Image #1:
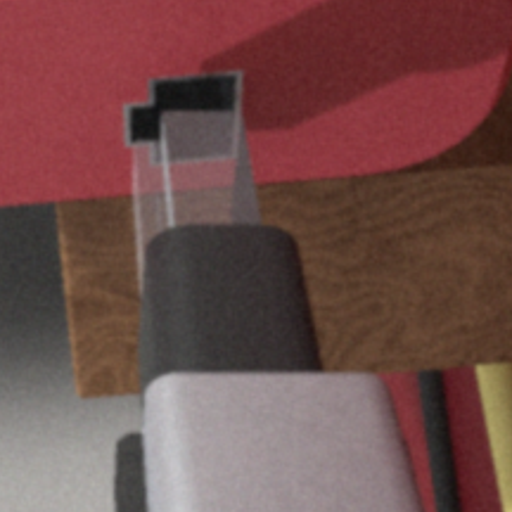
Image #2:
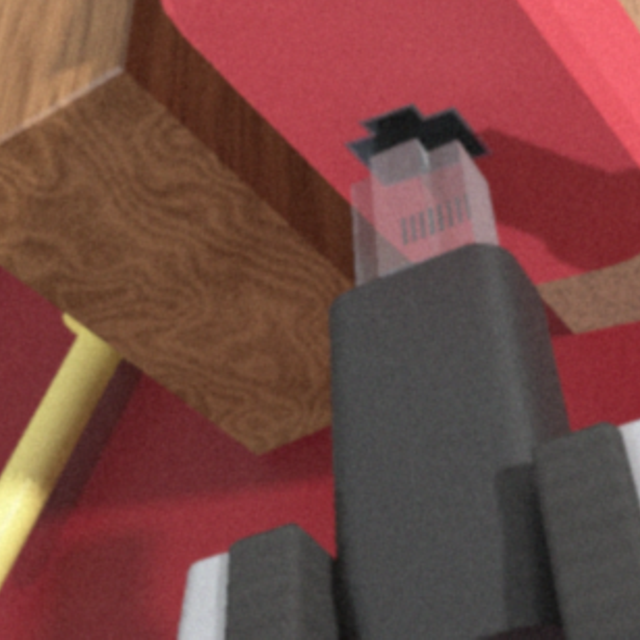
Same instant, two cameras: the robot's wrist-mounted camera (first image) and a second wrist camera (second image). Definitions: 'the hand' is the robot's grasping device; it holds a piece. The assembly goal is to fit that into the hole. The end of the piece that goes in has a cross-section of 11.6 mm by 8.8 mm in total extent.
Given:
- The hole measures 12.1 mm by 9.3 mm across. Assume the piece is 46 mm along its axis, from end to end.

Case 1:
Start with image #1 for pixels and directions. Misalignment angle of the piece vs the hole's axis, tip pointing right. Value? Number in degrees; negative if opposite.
1
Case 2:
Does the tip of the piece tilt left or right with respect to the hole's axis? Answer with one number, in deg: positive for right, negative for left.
1
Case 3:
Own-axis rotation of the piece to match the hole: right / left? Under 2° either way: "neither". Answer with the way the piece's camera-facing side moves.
left
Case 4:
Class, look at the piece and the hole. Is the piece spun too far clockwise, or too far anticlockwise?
clockwise
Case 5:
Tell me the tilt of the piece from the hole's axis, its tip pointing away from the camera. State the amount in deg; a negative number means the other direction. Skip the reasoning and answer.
12
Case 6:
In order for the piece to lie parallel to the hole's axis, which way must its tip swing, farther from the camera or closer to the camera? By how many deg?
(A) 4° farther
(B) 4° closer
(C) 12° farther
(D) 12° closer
D
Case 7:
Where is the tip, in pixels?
[197, 160]
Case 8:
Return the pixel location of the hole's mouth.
[194, 120]
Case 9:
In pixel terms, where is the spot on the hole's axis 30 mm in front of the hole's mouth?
[247, 451]
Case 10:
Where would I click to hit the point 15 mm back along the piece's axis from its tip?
[215, 297]
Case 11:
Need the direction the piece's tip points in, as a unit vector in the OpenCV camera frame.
[0.00, -0.59, 0.81]
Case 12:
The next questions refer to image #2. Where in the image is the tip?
[418, 182]
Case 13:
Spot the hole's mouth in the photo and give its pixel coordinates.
[417, 148]
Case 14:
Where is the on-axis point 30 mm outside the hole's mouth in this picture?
[394, 429]
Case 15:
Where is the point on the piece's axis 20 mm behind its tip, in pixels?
[439, 349]
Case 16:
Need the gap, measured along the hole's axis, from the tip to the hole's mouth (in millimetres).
5
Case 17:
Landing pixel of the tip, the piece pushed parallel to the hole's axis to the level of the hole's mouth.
[421, 144]
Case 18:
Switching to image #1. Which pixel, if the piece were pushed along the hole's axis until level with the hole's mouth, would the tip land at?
[190, 115]
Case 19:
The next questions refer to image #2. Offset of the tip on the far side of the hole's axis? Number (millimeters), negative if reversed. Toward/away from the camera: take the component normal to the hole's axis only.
-1
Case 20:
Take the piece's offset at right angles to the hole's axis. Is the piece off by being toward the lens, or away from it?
Toward the lens, 1 mm.
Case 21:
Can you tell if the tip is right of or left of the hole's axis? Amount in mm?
0 mm
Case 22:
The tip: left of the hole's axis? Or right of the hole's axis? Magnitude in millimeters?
0 mm
